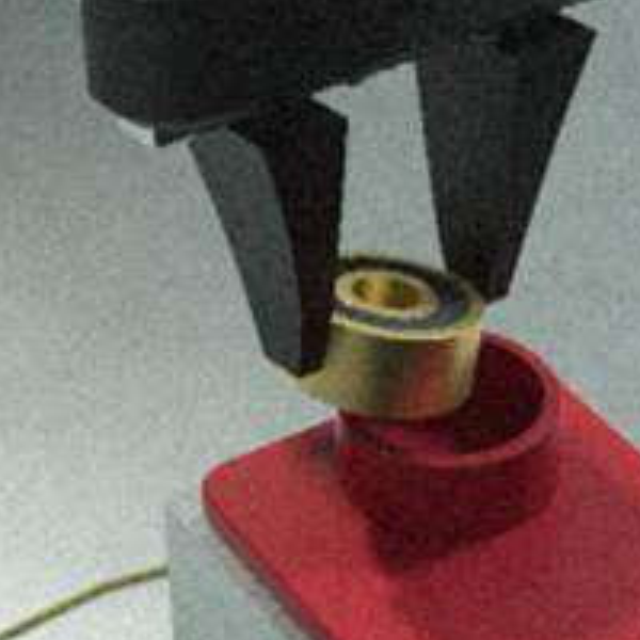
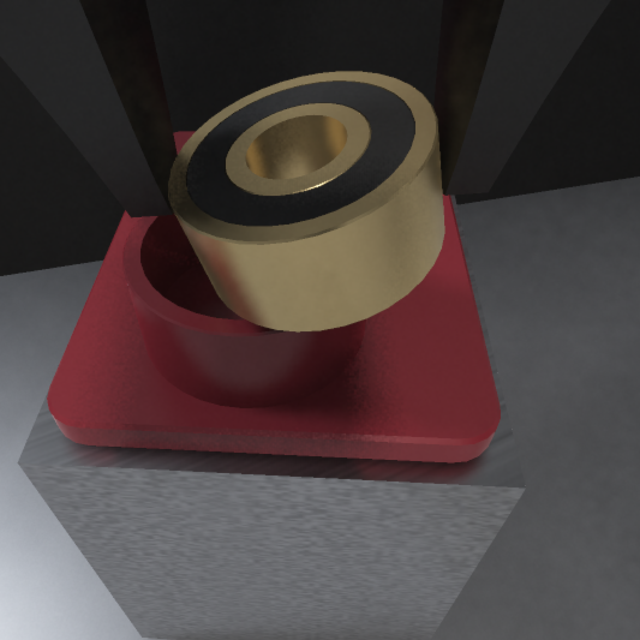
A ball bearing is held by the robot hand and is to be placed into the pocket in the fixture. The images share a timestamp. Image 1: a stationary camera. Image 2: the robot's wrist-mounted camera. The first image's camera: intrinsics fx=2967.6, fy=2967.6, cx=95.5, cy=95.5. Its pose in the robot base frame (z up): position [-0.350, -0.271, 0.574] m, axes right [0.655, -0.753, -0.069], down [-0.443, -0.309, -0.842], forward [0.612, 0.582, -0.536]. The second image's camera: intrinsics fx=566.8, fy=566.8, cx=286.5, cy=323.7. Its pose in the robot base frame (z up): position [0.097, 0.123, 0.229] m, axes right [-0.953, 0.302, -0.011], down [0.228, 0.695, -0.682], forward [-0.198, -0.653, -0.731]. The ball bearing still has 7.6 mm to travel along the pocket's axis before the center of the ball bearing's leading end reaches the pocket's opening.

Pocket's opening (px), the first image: [448, 394]
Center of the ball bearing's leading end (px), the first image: [374, 371]
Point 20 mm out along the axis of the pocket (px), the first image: [447, 322]
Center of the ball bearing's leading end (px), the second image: [322, 237]
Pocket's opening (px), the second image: [248, 241]
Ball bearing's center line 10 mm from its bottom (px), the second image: [309, 193]
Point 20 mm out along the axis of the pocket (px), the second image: [242, 151]
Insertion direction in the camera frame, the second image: [0.01, 0.68, 0.73]
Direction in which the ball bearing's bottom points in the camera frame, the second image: [0.26, 0.62, 0.74]
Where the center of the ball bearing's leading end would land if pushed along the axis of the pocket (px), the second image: [320, 269]
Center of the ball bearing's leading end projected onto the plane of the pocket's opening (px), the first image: [375, 398]
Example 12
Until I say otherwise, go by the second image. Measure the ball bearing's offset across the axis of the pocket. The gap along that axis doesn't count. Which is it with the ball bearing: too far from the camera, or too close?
Too close to the camera, 8.6 mm.
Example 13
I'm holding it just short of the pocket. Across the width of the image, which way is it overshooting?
To the right.
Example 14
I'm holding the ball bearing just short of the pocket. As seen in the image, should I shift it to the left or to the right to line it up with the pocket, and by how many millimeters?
To the left, 13.9 mm
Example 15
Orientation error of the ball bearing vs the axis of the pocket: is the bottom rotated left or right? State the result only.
Right
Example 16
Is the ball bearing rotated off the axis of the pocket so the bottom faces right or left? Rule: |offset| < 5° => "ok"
Right
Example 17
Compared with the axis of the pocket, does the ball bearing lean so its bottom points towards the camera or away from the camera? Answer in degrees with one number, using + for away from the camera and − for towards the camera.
+3
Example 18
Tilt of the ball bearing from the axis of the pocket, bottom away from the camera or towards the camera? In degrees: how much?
3° away
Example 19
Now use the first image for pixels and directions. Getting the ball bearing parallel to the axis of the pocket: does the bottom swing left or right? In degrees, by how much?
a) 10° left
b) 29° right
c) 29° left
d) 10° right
d
